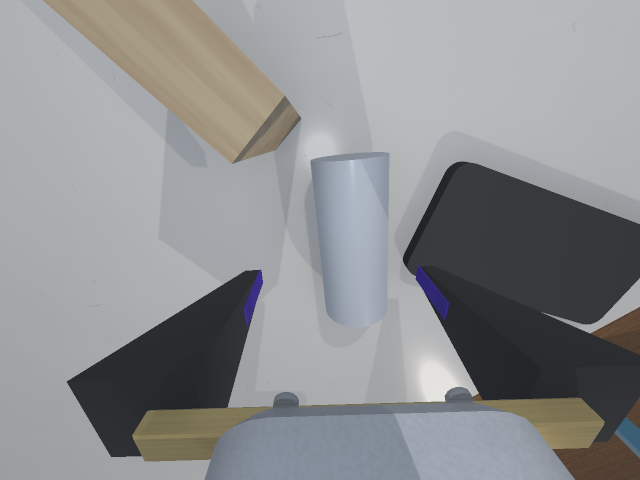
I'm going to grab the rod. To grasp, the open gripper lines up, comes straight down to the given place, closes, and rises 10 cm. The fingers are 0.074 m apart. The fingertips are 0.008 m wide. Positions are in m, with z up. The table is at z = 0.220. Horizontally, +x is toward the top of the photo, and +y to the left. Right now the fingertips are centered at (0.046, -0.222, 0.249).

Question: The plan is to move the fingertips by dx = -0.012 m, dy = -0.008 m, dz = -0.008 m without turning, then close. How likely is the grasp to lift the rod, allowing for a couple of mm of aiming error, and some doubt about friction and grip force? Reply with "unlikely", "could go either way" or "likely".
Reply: likely

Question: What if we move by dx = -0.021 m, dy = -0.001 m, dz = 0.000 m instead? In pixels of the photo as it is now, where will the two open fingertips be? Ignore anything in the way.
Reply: (267, 311) and (412, 308)
